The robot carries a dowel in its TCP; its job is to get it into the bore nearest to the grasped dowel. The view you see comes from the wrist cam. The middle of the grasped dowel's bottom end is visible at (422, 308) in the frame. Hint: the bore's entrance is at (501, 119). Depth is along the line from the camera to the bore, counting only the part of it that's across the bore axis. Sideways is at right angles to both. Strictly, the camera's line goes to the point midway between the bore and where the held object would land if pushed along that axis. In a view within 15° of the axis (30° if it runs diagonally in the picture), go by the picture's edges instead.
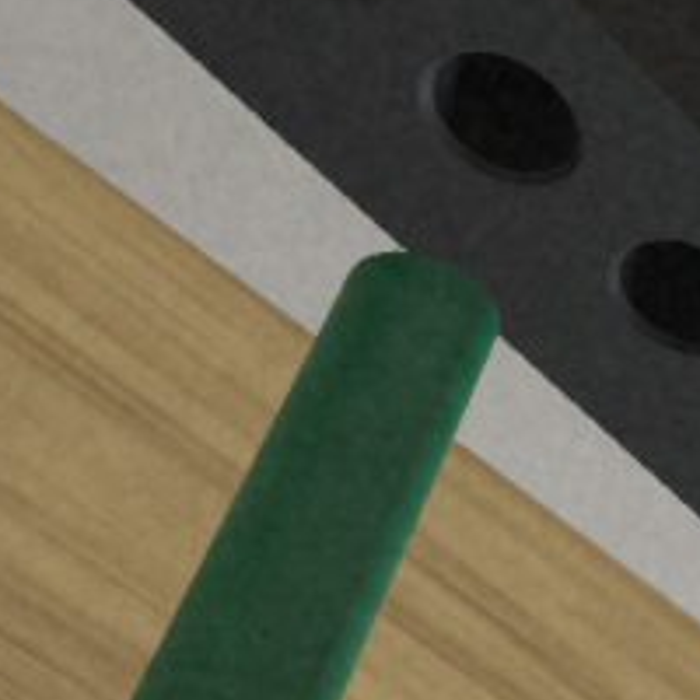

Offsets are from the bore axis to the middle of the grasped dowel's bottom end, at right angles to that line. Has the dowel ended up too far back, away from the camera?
Yes

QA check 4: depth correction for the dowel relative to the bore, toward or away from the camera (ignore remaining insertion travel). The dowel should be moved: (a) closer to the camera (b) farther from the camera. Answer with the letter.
a

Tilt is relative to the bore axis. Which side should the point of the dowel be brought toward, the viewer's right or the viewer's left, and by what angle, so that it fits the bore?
The viewer's right, 5°

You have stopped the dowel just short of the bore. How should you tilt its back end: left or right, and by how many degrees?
Left, 5°

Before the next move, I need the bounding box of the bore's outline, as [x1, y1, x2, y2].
[428, 57, 573, 178]

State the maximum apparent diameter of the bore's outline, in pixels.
159

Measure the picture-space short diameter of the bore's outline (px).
102

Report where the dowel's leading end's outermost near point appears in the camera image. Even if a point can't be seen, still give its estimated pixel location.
(450, 264)

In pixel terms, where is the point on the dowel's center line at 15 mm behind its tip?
(341, 482)

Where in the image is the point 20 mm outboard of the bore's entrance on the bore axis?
(369, 321)

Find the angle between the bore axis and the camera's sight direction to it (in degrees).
46

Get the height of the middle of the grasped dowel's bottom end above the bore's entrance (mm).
14.4

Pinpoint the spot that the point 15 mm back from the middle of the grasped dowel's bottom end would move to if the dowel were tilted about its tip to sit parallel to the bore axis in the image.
(314, 478)

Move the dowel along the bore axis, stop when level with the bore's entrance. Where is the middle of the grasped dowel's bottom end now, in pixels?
(512, 166)

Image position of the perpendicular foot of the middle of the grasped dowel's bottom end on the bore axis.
(408, 260)
